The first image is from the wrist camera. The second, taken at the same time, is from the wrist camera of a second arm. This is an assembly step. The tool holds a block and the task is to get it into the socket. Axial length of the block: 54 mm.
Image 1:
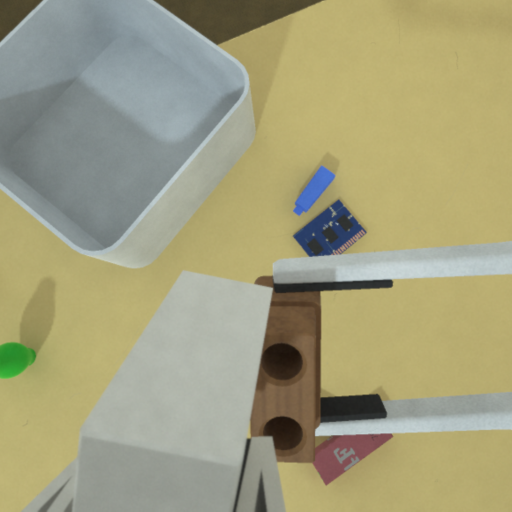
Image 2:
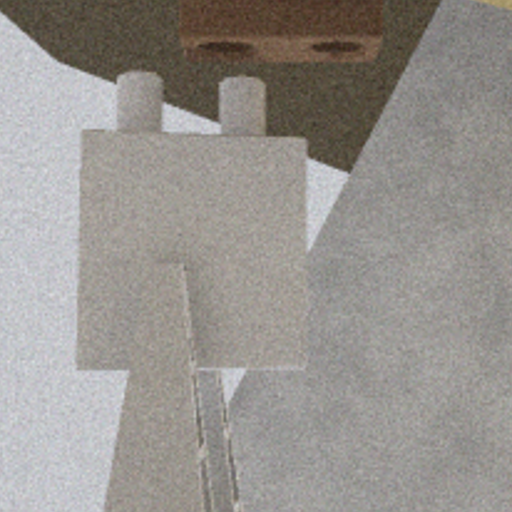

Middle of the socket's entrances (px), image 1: (282,401)
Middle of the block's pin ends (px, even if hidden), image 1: (223,338)
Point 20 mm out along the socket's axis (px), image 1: (276,470)
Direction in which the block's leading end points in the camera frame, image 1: [0.06, -0.24, 0.97]
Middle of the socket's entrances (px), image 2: (280,50)
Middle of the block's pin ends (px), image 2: (191,78)
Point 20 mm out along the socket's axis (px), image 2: (280,163)
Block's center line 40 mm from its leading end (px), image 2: (189,292)
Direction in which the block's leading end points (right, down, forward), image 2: [0.00, -0.99, 0.11]
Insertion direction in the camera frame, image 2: [0.00, -0.99, 0.11]
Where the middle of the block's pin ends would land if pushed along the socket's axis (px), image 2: (191,69)
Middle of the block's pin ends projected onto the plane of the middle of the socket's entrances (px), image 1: (224,334)
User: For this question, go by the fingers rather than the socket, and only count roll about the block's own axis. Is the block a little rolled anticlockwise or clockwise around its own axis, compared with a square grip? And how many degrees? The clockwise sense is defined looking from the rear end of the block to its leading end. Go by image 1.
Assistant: Clockwise, 16 degrees
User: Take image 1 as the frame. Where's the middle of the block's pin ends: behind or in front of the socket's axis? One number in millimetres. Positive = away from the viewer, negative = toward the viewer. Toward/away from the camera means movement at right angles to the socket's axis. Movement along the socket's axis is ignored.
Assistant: -14
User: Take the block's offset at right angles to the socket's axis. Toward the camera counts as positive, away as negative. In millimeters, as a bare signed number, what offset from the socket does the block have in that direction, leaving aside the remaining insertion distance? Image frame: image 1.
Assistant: 14
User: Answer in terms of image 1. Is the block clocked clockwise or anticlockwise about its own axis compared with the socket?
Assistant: Clockwise
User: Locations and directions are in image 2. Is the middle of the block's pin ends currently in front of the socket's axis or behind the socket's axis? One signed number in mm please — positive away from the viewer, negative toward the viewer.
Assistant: 13
